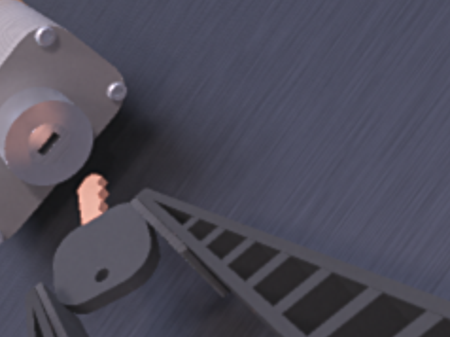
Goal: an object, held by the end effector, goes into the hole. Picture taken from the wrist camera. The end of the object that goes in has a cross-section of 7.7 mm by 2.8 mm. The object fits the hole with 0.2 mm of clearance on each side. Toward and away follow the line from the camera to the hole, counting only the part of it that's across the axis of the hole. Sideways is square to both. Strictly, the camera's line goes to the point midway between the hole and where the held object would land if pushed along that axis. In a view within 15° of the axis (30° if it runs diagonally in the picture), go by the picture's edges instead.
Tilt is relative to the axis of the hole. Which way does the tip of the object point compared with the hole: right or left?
Right
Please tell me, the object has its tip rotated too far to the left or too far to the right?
Too far to the right.
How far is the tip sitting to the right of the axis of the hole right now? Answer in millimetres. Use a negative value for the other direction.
2.0
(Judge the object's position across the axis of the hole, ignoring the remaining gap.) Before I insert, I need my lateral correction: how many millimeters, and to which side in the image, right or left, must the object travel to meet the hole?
2.0 mm, left
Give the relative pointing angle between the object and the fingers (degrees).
19
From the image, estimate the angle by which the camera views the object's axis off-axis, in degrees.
35
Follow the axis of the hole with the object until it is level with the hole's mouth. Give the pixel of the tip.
(69, 156)
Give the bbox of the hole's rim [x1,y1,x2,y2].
[36, 131, 60, 156]
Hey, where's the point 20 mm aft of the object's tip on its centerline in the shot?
(98, 223)
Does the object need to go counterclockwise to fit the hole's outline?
Yes
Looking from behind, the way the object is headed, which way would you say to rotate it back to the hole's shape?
Counterclockwise.
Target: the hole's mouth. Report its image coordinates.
(48, 143)
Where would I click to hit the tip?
(91, 180)
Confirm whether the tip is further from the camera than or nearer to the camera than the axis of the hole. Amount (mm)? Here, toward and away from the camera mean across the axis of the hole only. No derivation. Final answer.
8.1 mm further
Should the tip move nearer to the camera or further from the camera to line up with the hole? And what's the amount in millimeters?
8.1 mm nearer
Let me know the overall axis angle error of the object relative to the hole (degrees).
19
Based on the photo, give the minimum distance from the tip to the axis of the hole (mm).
8.3
